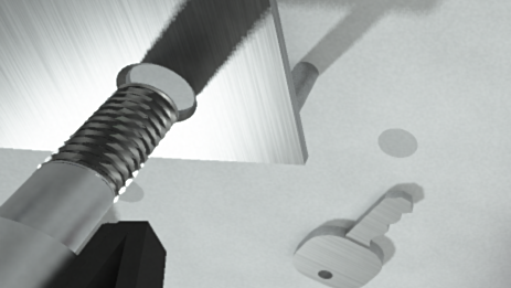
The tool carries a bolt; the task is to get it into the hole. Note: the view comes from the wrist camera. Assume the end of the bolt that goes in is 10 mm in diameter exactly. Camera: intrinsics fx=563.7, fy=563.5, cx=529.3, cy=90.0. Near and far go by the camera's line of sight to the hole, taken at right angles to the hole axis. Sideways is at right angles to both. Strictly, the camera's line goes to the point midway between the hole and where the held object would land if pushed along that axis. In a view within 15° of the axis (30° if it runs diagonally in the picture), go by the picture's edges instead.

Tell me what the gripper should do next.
It's lined up and straight, so push it straight in.
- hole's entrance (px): (157, 94)
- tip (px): (147, 105)
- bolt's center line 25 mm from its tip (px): (39, 228)
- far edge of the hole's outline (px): (142, 111)
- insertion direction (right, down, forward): [0.00, -0.60, 0.80]
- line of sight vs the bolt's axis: 49°
